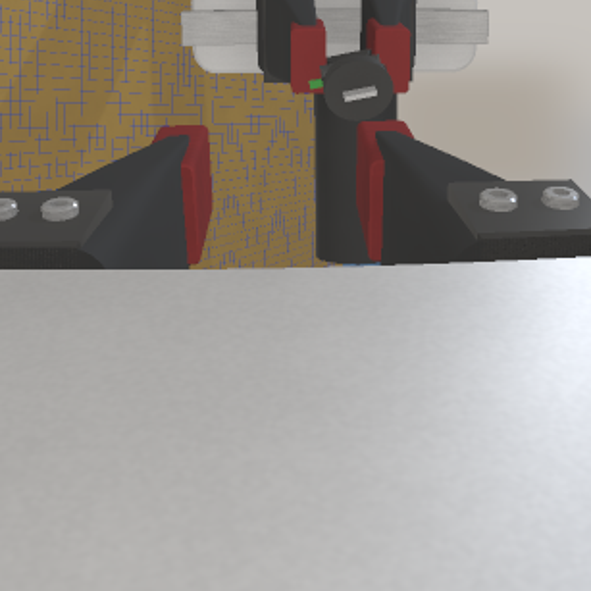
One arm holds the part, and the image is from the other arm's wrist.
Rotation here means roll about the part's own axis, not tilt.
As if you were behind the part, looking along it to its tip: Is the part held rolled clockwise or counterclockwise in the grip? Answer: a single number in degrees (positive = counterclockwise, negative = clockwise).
-11

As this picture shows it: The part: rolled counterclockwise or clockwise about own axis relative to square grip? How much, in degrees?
11° counterclockwise
